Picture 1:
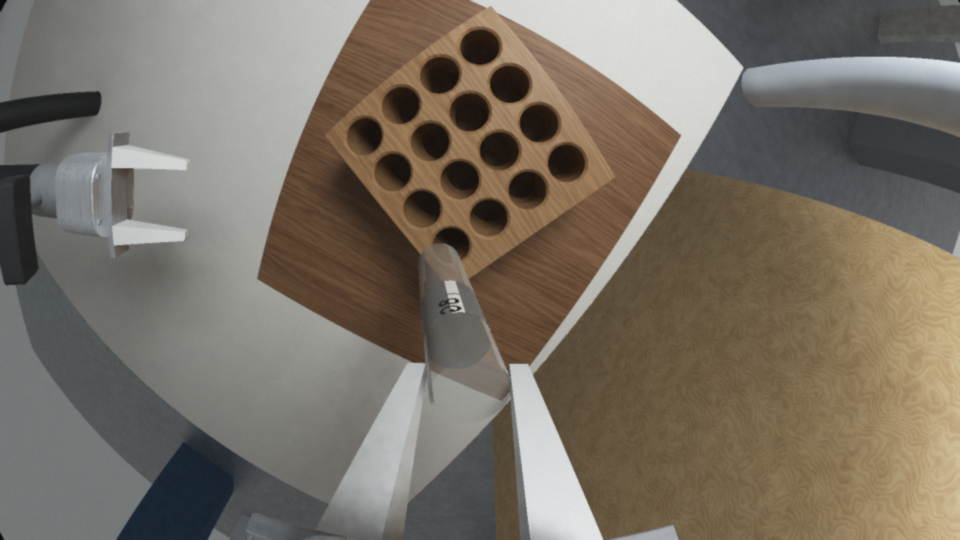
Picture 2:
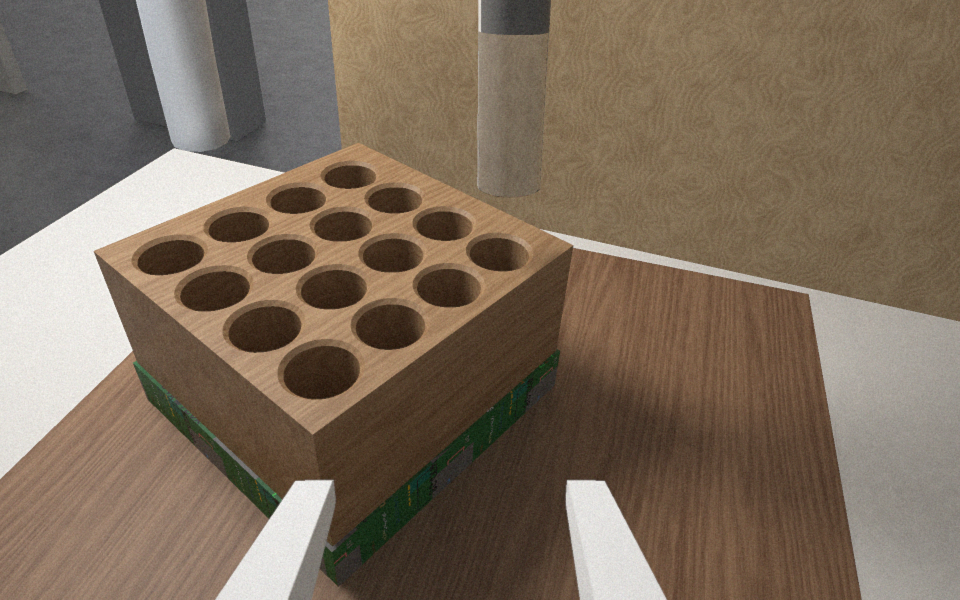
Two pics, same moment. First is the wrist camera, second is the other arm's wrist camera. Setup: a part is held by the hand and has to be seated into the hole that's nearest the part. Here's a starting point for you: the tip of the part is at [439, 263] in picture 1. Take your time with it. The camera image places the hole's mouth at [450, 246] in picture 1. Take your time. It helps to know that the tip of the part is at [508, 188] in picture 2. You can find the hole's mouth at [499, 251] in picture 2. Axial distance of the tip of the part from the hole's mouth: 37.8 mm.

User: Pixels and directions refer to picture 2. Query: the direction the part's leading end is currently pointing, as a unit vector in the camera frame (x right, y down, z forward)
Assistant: [-0.01, 0.88, 0.47]

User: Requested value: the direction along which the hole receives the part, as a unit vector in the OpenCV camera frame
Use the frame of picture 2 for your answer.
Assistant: [-0.05, 0.78, 0.63]

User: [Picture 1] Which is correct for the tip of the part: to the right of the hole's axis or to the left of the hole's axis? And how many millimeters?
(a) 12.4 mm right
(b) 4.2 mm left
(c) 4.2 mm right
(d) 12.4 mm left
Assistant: b

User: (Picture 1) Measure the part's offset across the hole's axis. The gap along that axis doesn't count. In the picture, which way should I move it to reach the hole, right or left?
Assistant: right

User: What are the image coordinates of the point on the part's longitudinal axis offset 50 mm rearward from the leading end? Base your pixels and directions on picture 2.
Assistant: [512, 72]

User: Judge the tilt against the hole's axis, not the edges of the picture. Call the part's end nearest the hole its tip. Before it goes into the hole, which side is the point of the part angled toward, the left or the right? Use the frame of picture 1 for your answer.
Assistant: It's angled toward the left.

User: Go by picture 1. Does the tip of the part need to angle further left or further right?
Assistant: Further right

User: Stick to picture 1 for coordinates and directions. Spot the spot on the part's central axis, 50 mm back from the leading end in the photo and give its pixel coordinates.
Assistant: [446, 293]

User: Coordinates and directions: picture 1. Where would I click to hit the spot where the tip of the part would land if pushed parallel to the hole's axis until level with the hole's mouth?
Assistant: [445, 247]

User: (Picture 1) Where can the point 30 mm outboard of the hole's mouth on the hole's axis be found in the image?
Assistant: [447, 258]

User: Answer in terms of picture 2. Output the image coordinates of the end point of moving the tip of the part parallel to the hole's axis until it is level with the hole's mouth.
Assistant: [503, 256]

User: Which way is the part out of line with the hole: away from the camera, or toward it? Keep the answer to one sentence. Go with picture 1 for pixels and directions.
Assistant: It is out of line away from the camera.

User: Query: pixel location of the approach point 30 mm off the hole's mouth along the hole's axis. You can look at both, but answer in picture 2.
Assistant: [503, 198]

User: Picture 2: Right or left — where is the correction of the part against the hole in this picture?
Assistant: Left

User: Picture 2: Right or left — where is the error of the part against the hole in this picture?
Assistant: Right
